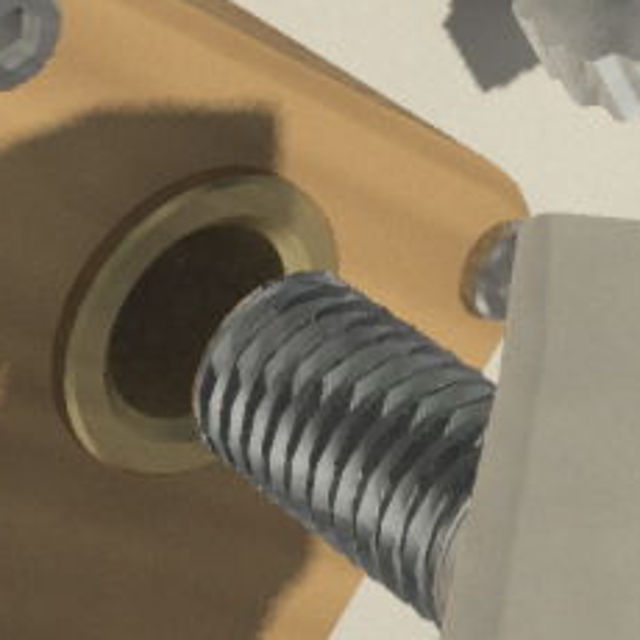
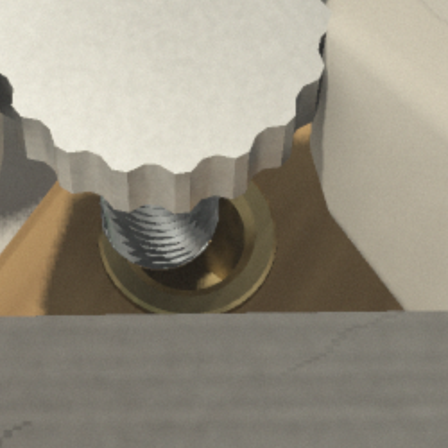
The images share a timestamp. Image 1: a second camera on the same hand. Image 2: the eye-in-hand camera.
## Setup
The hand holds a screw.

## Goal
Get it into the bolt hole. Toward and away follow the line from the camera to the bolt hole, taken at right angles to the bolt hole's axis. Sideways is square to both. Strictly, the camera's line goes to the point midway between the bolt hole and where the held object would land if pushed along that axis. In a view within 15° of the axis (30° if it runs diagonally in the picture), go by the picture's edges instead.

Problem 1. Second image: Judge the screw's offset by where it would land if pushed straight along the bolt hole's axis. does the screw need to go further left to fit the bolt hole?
no
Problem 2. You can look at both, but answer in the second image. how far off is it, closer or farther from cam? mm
closer, 2.3 mm
